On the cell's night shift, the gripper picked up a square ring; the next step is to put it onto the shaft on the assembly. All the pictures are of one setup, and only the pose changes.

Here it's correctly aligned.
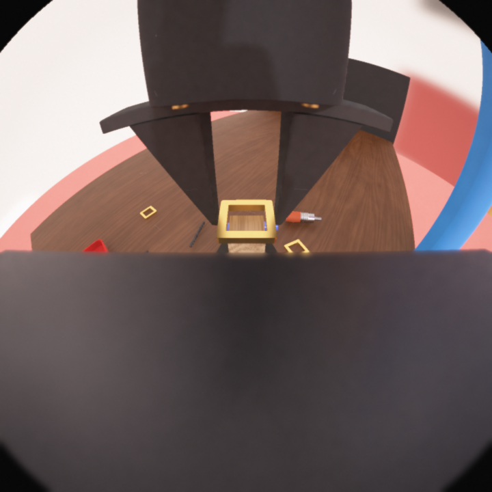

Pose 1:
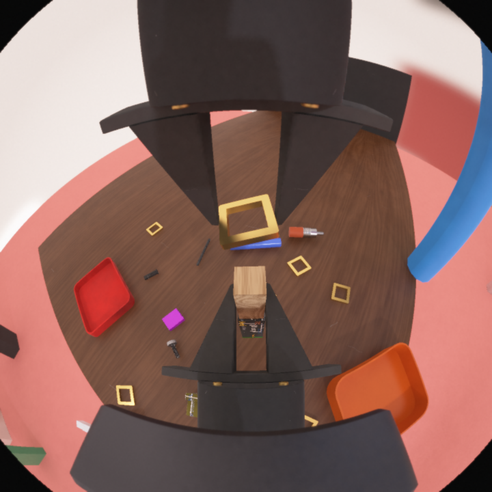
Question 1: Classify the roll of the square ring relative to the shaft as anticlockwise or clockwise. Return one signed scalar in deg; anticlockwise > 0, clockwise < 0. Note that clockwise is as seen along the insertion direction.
+6
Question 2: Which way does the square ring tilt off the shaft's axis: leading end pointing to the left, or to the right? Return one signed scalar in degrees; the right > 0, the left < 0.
+10
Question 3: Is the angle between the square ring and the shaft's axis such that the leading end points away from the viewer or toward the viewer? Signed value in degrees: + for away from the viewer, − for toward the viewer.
+3
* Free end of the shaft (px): (249, 279)
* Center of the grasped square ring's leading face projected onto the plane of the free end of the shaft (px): (249, 257)
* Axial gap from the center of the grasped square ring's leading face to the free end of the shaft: 32.8 mm

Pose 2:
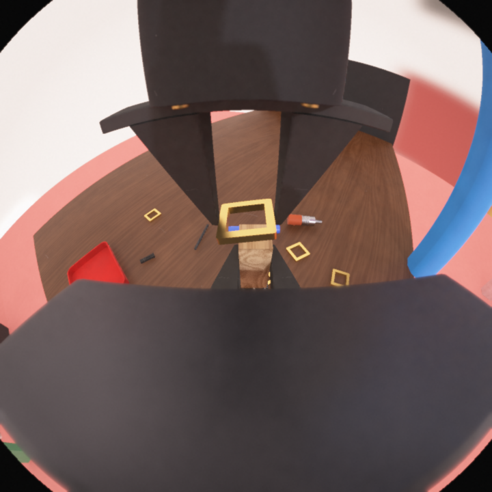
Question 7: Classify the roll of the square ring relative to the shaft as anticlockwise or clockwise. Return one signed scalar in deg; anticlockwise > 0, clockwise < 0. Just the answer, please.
0
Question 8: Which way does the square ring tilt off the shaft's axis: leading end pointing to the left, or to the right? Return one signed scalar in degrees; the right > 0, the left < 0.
+8
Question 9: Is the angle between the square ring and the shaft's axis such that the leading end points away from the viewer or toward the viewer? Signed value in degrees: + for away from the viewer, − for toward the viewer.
-4
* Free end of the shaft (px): (255, 235)
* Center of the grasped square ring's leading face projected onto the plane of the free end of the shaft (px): (247, 240)
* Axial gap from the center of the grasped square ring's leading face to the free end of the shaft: 14.1 mm

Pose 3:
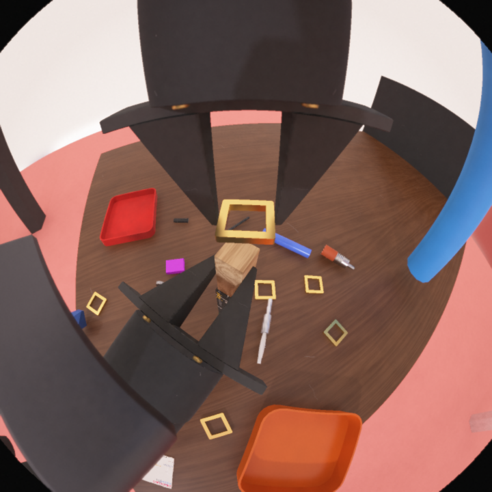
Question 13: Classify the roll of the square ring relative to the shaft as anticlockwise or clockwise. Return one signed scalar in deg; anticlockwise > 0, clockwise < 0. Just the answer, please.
+27
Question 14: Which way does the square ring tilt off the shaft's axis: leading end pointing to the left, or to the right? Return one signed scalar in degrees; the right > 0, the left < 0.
+5
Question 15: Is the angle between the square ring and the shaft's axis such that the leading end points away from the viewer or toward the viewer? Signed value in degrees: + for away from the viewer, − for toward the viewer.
-3
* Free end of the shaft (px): (237, 252)
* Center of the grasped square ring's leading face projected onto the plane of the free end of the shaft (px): (244, 244)
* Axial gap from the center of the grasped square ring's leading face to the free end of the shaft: 19.5 mm

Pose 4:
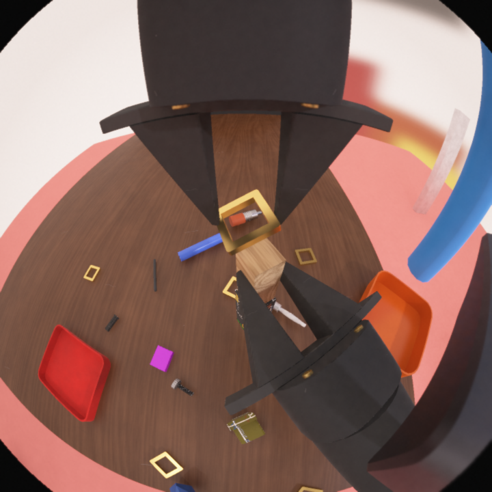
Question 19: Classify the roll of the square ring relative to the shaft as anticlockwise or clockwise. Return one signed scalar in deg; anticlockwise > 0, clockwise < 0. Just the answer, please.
-11
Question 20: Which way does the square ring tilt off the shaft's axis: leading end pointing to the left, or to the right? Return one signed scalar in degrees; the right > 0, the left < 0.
+17
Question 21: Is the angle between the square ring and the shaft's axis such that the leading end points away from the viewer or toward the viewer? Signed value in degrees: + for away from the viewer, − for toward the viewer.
+14
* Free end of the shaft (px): (260, 254)
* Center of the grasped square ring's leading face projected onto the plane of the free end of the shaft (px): (245, 236)
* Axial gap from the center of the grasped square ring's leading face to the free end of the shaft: 11.2 mm

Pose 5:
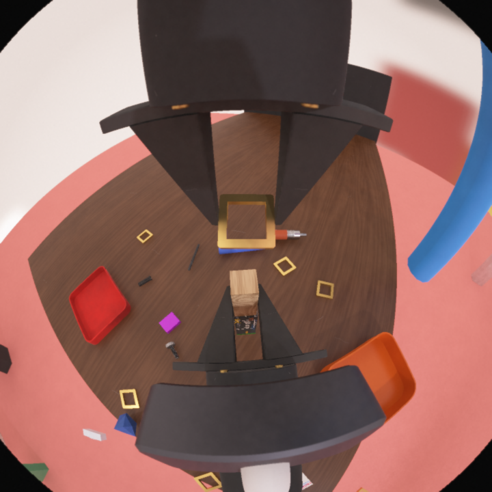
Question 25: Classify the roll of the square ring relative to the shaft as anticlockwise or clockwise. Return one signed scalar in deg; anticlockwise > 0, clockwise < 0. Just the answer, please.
-5
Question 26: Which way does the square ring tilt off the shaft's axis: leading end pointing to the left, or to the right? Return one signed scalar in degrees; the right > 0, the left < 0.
0
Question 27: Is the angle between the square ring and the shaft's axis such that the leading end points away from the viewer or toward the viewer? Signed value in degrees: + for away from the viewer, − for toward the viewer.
+29
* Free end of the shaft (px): (243, 281)
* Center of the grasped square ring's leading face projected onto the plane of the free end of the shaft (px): (246, 272)
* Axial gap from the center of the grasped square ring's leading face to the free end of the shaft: 52.1 mm

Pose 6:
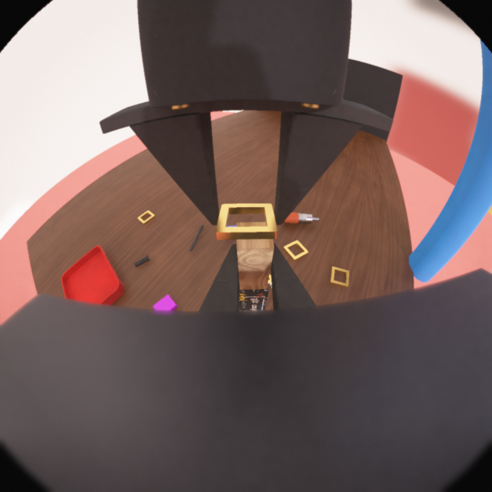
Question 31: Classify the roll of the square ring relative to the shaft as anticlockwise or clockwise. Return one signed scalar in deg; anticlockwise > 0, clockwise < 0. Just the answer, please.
-2
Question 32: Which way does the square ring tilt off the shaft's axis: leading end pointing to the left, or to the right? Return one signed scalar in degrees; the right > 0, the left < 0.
+1
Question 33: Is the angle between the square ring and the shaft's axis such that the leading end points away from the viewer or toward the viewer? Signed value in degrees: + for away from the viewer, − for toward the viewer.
-12
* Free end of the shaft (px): (254, 234)
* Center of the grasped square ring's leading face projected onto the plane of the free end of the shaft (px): (246, 233)
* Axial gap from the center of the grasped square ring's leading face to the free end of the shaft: 7.7 mm

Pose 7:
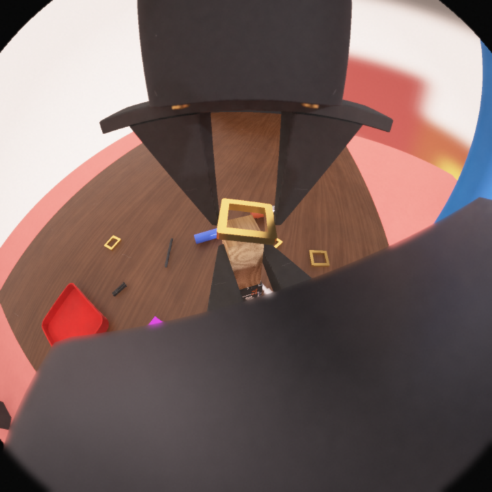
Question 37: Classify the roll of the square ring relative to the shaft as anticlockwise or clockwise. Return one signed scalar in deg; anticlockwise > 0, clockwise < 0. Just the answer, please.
-18
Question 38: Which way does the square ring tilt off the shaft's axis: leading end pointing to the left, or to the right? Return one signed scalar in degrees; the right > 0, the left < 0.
-9
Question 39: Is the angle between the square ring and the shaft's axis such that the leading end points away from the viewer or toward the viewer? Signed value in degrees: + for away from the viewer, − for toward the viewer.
-3
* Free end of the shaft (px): (240, 229)
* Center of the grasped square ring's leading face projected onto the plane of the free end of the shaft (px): (246, 228)
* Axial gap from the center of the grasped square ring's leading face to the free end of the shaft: 3.7 mm
